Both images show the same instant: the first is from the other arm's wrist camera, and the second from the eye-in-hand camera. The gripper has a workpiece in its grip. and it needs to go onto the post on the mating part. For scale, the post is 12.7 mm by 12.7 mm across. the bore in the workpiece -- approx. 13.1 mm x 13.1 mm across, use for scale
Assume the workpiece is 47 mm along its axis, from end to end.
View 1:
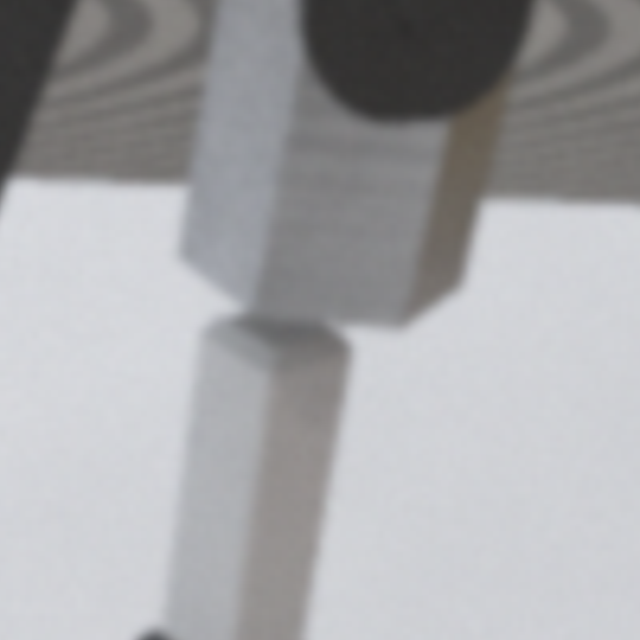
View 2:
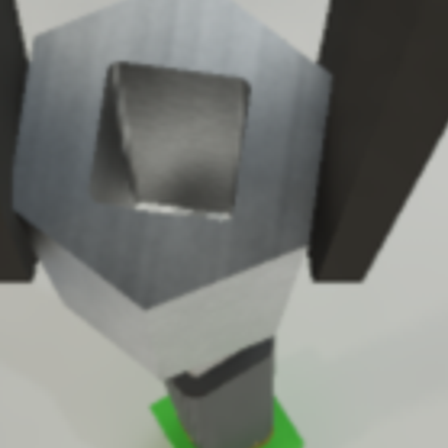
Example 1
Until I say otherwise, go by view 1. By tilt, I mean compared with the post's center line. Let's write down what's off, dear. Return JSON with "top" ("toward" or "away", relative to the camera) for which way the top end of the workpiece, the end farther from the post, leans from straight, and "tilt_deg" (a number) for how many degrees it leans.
{"top": "away", "tilt_deg": 4}

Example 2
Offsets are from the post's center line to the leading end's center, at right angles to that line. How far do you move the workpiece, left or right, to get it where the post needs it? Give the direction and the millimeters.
3 mm left

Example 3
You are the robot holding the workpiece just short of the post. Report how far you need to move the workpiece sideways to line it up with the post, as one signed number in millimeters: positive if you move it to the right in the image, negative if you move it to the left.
-3 mm

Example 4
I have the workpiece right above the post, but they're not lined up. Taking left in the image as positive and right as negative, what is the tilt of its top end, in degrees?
-2°

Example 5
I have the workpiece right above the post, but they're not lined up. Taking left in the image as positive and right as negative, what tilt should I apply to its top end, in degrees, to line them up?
2°

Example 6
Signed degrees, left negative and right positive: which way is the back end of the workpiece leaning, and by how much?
+2°
